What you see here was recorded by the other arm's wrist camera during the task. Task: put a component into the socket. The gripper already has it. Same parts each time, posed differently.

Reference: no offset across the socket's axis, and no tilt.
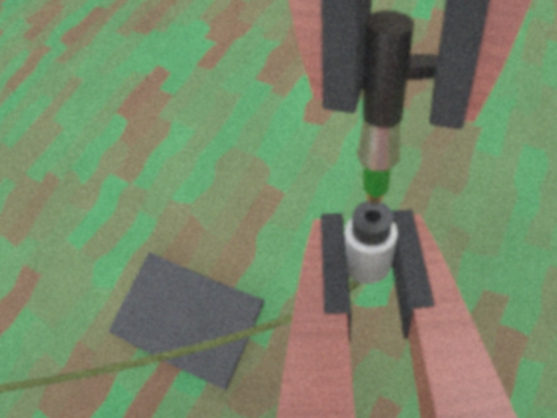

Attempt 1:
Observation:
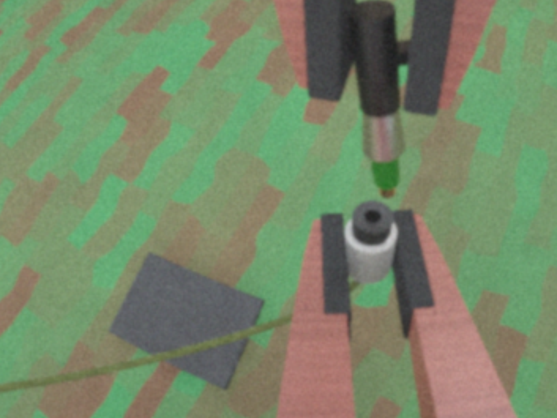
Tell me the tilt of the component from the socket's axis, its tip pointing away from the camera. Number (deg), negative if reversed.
-1

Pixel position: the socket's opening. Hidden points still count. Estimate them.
(372, 216)

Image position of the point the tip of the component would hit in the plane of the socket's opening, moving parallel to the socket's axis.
(384, 214)

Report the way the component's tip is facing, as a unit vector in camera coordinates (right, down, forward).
[0.12, 0.80, 0.59]

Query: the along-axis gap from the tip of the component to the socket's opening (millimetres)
8.8 mm

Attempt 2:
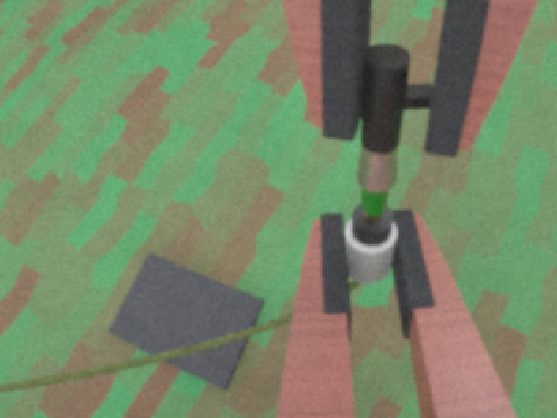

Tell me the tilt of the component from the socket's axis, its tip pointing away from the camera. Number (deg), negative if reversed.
0

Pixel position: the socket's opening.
(372, 216)

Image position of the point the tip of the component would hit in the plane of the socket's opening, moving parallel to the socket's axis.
(372, 216)

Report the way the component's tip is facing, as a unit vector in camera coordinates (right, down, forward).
[-0.01, 0.78, 0.63]

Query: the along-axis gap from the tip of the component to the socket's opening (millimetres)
0.2 mm

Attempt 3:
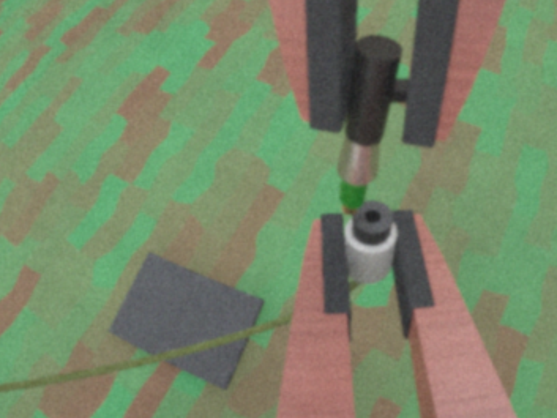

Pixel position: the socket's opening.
(372, 216)

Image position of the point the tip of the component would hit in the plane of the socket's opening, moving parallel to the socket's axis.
(349, 213)

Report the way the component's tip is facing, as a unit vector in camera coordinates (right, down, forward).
[-0.10, 0.77, 0.63]

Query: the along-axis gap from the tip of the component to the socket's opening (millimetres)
1.6 mm

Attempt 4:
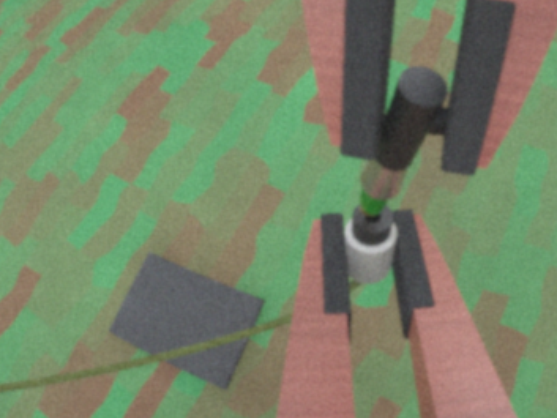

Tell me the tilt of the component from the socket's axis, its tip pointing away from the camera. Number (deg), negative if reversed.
+12

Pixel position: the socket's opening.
(372, 216)

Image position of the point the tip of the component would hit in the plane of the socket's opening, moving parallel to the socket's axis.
(367, 216)

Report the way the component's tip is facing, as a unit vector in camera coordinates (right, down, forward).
[-0.14, 0.61, 0.78]

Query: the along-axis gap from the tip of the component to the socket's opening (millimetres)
3.1 mm

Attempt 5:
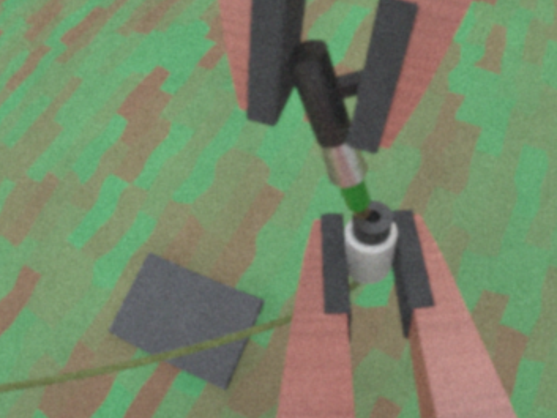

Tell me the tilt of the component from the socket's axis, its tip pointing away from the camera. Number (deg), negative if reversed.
-1

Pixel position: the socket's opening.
(372, 216)

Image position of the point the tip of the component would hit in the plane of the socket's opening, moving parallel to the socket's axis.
(362, 214)

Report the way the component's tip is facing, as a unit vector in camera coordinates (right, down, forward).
[0.26, 0.78, 0.57]

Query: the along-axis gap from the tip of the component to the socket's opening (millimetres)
0.7 mm

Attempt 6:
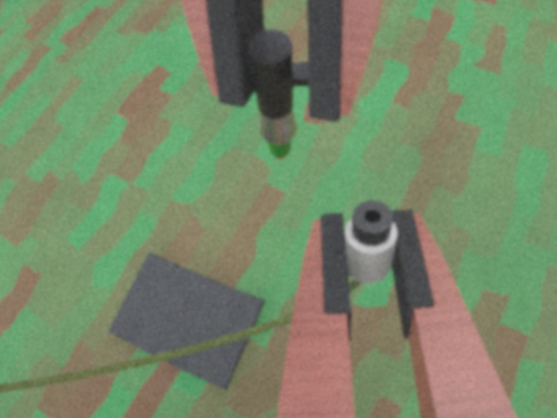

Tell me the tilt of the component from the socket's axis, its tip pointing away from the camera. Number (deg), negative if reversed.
+19

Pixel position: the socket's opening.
(372, 216)

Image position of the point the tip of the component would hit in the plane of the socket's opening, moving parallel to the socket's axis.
(281, 157)

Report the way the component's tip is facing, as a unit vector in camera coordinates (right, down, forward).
[-0.06, 0.53, 0.85]

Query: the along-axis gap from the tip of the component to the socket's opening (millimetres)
1.7 mm

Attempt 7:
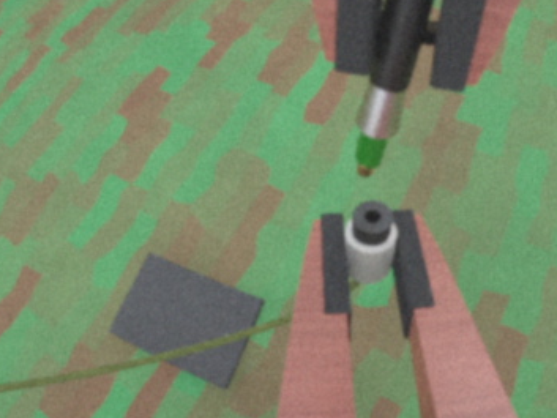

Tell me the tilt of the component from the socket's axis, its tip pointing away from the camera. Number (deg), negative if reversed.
-1

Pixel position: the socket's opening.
(372, 216)

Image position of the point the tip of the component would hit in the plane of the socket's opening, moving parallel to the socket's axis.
(361, 209)

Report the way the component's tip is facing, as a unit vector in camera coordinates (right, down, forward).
[-0.15, 0.77, 0.62]

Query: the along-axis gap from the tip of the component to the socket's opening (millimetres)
14.6 mm
